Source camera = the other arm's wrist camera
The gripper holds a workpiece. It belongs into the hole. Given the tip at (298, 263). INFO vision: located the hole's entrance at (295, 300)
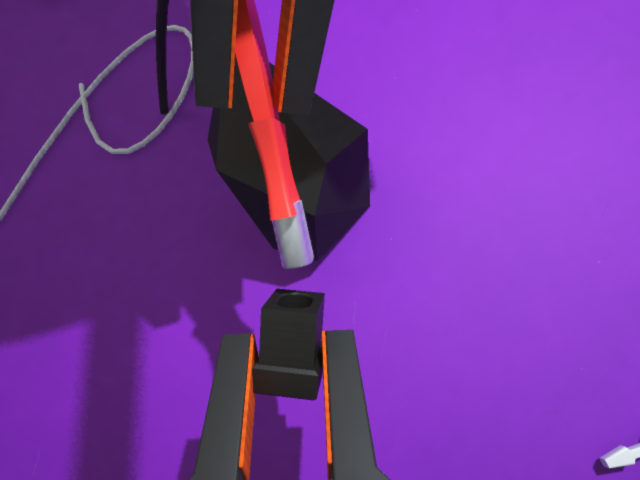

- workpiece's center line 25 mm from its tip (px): (279, 177)
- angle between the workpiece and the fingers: 35°
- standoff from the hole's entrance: 9.6 mm
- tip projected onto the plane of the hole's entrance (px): (296, 295)
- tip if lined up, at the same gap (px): (297, 266)
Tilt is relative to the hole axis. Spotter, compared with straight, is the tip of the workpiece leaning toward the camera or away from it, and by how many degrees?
Toward the camera, 2°
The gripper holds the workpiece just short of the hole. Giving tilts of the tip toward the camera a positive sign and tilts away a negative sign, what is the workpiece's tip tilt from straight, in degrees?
+2°
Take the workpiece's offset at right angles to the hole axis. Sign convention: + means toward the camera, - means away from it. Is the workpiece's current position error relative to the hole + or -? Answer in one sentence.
The error is -.
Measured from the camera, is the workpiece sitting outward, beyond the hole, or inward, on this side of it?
Outward
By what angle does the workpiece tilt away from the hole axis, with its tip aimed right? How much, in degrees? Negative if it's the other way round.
+15
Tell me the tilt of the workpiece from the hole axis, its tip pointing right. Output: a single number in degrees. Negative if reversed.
+15
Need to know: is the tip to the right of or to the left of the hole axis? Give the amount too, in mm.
0.4 mm right
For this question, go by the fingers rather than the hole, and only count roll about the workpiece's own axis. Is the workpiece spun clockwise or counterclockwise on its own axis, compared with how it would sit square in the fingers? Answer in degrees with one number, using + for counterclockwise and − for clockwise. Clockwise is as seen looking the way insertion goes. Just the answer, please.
-23
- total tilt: 16°
